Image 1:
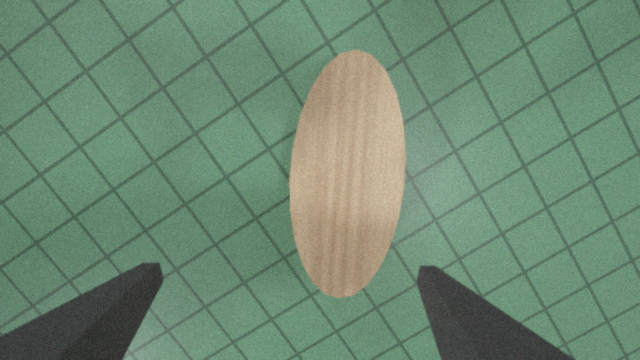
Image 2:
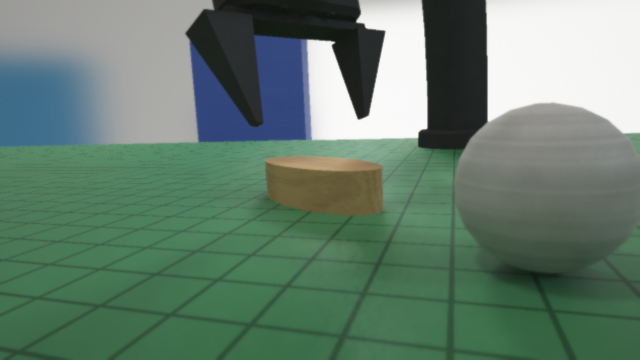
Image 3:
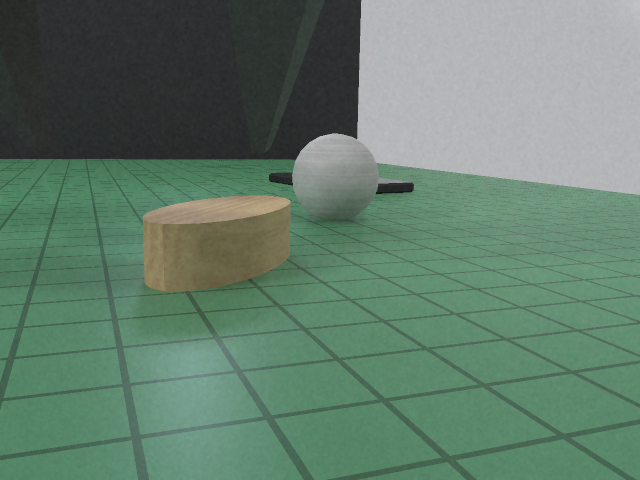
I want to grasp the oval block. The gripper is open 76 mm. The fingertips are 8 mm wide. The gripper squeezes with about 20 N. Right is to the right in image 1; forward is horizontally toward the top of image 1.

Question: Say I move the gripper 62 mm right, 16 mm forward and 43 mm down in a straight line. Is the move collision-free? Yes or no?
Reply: No
